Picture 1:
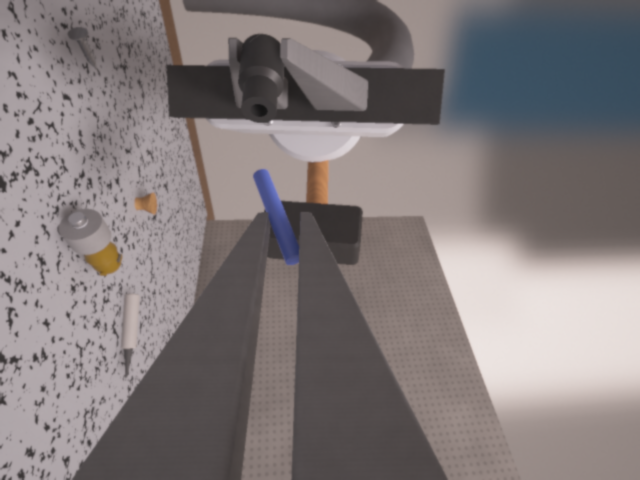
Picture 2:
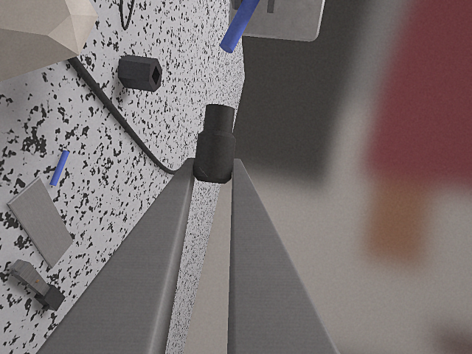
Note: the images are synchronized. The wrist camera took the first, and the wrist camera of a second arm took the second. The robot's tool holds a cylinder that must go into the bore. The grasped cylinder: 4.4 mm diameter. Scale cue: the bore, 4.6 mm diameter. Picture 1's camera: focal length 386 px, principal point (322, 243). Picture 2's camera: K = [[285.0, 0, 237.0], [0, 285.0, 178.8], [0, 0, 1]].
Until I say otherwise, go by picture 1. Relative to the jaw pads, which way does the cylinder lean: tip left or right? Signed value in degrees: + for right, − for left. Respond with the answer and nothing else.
-20
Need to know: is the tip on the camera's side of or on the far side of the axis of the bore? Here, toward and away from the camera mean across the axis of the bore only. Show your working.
Picture 1: tip at (260, 174), bore at (259, 110)
Picture 2: tip at (226, 48), bore at (220, 107)
Let g be the gap along the axis, d the offset away from picture 1's camera, and s the offset to the right in picture 1
s ≈ 1.6 mm
In picture 1 it looks 15.9 mm out along the axis: 0.71 g + 0.7 d - 0.01 s = 15.9
In picture 2 it looks 17.0 mm out along the axis: 0.98 g + 0.19 d + 0.06 s = 17.0
Solving: g = 16.0 mm, d = 6.5 mm
Final answer: Far side
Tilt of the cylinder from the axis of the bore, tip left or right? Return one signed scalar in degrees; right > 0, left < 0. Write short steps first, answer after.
Tip at (260, 174)
20 mm back along its center line: (285, 235)
If it were straight, that would be at (256, 243)
The difference has a component of 27.7 px right
At about 4.21 px/mm, that's 27.7 / 4.21 = 6.6 mm
Its rear end leans asin(6.6 / 20) = 19° that way, so its tip points left
Final answer: -19
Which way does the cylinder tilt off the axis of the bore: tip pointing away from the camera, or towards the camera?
Away
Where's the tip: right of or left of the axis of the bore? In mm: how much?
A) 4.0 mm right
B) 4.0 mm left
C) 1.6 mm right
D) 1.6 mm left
C
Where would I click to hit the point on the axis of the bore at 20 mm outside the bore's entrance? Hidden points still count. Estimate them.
(254, 172)
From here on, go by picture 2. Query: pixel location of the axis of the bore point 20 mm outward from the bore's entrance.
(228, 44)
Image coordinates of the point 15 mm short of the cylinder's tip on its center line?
(249, 4)
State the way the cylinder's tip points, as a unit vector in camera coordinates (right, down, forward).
[-0.46, 0.89, -0.01]
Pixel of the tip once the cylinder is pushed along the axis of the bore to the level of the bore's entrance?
(219, 102)
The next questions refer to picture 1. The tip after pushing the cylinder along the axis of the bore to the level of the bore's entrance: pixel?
(263, 128)
